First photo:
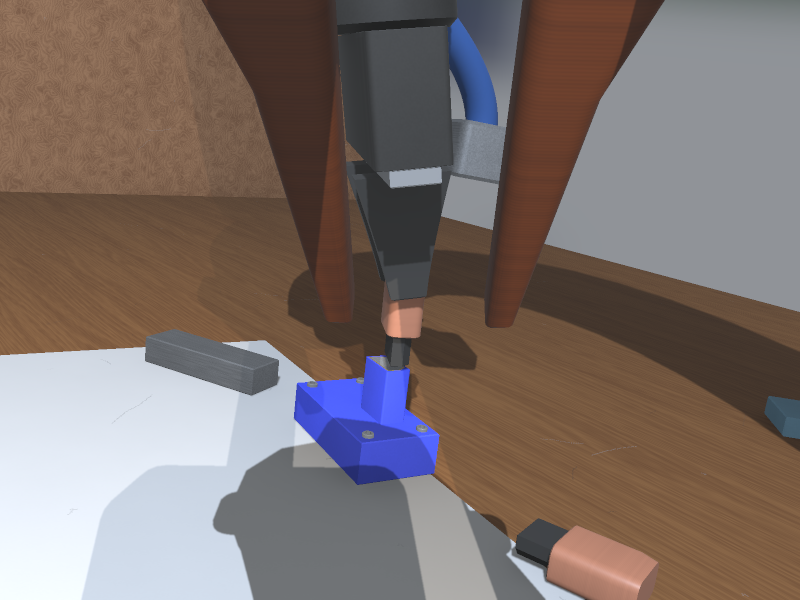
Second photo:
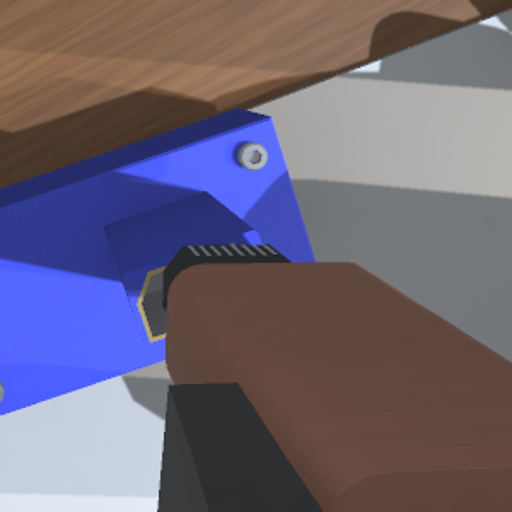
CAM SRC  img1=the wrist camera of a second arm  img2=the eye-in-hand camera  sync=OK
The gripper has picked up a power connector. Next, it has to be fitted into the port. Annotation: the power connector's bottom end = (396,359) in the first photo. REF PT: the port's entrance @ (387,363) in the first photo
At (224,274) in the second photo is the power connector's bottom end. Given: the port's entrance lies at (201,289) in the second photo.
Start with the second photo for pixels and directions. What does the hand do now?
Tilt the power connector's rear end 2.7° left, pivoting on its tip. Turn it 19.2° counterclockwise, as seen from its rear end. Shift the power connector 2.3 mm left and 3.2 mm down in the image. Then slide it straight in.
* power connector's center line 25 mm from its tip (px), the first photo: (402,303)
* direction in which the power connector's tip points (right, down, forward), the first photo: [-0.10, 0.95, 0.29]
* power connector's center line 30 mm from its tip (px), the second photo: (356,419)
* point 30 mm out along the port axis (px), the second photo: (296,427)
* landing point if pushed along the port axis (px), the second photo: (218,267)
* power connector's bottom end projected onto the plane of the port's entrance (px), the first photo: (396,365)
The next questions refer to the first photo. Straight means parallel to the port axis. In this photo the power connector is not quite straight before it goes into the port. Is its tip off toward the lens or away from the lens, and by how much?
Away from the lens, 3.0°
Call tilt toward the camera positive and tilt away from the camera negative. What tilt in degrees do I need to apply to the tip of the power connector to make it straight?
+3.0°
